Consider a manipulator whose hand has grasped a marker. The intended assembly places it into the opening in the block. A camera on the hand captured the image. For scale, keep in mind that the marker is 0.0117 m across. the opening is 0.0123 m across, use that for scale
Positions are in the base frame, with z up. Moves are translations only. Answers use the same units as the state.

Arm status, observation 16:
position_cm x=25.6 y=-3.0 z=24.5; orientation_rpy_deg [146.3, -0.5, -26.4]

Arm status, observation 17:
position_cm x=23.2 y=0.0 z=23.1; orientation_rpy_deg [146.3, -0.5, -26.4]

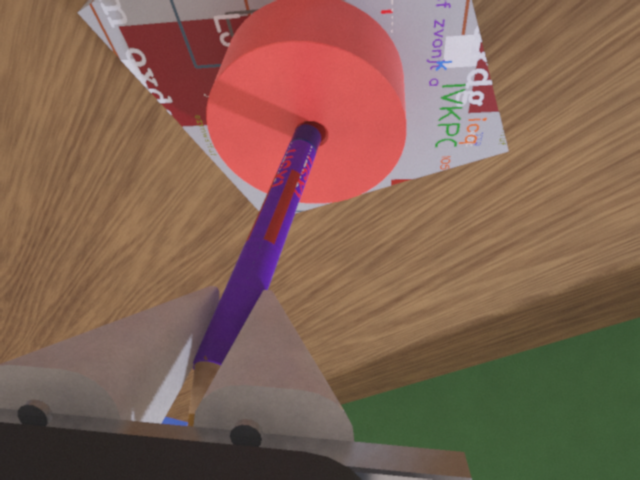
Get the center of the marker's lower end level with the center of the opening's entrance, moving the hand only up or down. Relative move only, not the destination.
x=0.0 y=0.0 z=-0.2

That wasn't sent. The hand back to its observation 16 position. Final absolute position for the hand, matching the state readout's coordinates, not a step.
x=25.6 y=-3.0 z=24.5
